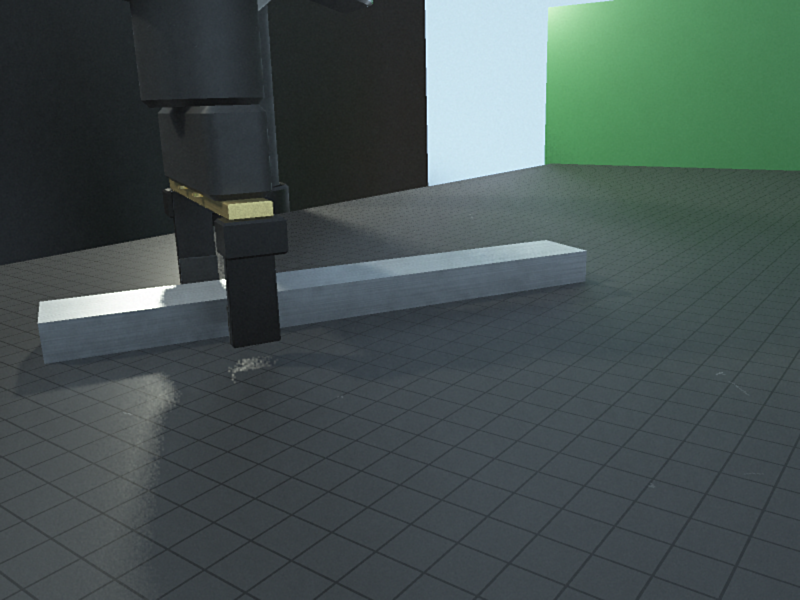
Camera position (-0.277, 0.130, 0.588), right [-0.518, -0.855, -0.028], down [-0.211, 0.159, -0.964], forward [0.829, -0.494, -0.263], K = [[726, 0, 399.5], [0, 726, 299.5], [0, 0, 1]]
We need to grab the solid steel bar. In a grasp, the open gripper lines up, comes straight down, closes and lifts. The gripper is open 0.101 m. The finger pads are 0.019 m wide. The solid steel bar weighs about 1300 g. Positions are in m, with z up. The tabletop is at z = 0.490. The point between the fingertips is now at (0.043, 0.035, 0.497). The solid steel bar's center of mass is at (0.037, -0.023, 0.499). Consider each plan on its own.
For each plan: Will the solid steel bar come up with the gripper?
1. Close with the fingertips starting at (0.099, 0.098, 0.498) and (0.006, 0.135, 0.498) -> No.
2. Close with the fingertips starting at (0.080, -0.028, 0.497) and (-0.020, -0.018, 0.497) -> Yes.
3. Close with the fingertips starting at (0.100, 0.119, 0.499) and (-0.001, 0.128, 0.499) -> No.
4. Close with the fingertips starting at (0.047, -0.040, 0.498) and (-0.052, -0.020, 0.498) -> No.
